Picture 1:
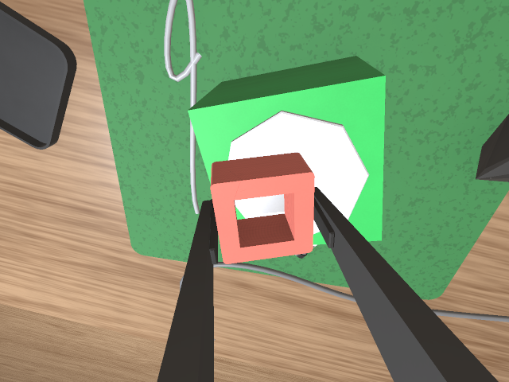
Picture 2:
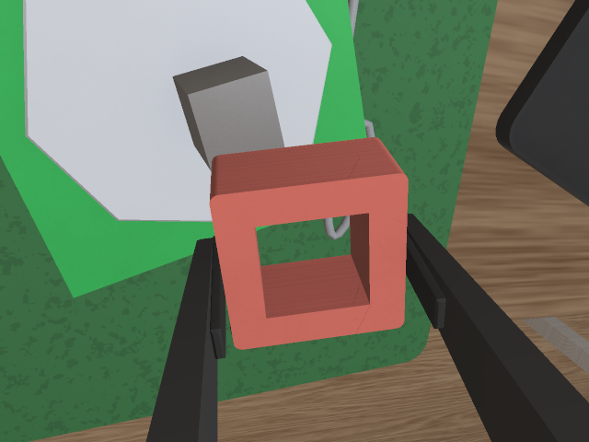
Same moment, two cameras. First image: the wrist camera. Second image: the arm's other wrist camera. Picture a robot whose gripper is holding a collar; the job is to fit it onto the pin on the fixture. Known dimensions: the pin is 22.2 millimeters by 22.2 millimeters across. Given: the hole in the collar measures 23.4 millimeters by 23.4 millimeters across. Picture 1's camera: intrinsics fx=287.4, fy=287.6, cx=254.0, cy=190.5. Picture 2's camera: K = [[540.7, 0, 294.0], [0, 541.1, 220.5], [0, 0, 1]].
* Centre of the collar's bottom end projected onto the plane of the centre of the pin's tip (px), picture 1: [265, 168]
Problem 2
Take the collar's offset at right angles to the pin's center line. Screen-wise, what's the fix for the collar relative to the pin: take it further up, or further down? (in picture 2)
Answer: Take it further up on the screen.
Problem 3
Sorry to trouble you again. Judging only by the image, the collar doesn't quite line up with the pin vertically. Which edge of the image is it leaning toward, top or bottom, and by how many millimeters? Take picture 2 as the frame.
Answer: Bottom, 18 mm
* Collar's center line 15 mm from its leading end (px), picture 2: [311, 253]
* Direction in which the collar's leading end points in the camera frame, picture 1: [-0.11, -0.48, 0.87]
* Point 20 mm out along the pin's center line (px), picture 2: [260, 143]
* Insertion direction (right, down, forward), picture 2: [-0.35, -0.41, 0.84]
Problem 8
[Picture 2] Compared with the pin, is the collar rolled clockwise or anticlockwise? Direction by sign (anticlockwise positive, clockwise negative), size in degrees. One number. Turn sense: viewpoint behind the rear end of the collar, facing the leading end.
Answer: -7
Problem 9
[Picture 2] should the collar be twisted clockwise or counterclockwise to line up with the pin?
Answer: counterclockwise
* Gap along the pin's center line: 29 mm
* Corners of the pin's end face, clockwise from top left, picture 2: [187, 94], [267, 70], [284, 146], [211, 171]
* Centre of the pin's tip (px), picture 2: [238, 122]
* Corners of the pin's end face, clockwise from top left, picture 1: [255, 181], [293, 177], [298, 210], [262, 213]
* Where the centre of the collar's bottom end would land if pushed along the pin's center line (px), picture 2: [266, 179]
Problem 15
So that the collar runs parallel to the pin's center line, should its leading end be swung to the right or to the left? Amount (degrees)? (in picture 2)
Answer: 14° left
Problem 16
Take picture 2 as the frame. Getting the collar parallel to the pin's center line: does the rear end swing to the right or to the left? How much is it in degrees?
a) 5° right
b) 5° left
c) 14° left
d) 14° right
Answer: d
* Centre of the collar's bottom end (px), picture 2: [302, 220]
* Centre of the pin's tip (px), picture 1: [277, 196]
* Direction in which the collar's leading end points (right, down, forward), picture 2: [-0.11, -0.48, 0.87]
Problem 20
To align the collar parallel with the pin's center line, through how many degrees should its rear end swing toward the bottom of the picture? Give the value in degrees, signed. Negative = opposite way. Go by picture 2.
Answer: -3
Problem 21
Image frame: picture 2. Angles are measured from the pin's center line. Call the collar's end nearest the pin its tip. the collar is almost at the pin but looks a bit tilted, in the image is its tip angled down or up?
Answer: its tip is angled up.
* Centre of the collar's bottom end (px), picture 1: [259, 195]
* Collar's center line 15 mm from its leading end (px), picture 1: [263, 213]
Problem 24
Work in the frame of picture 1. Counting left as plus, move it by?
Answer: -9 mm
